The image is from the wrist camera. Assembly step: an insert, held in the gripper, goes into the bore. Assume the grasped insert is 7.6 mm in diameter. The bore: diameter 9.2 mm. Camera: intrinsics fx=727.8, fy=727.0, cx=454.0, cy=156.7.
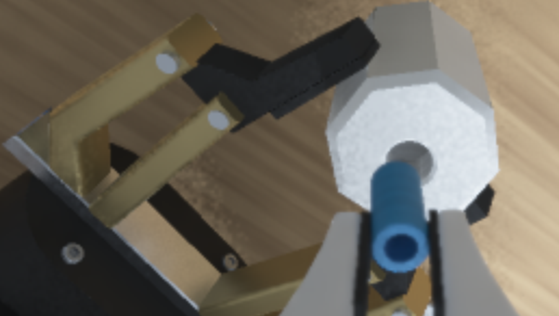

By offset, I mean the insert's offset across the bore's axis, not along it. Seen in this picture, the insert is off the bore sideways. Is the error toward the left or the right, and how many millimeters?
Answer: Toward the left, 2.3 mm
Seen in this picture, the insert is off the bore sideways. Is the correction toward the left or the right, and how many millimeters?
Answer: Toward the right, 2.3 mm
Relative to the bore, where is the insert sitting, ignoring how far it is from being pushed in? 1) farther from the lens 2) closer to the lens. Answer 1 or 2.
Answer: 2
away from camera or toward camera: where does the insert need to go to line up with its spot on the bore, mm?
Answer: away from camera, 10.4 mm
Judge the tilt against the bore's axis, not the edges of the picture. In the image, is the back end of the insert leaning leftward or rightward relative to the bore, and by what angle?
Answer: Rightward, 3°
